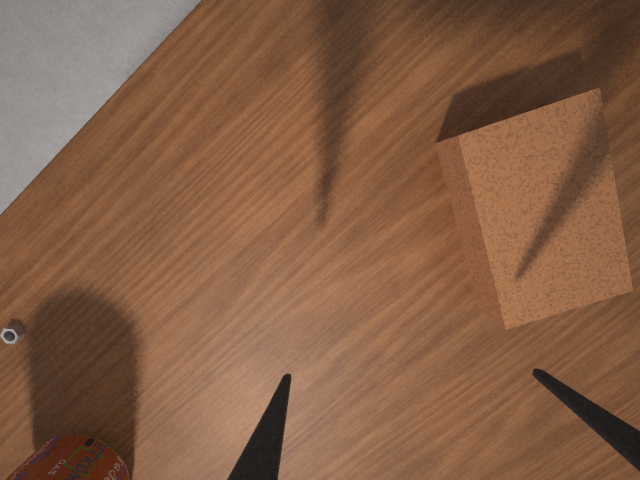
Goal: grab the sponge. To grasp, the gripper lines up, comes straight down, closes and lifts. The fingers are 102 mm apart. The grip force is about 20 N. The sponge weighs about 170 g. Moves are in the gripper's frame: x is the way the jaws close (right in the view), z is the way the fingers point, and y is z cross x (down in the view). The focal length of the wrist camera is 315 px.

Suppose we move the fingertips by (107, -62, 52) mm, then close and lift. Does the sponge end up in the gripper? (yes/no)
no
